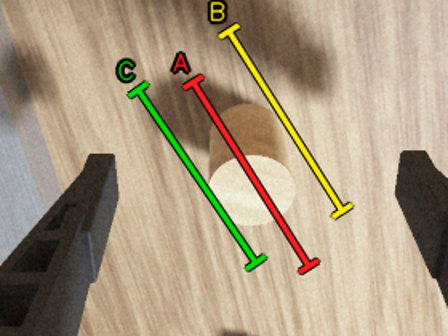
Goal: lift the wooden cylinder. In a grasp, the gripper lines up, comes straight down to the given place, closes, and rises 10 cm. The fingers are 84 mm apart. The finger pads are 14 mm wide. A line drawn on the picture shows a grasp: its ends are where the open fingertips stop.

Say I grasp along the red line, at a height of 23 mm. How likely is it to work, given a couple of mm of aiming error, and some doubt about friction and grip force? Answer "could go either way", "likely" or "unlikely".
likely
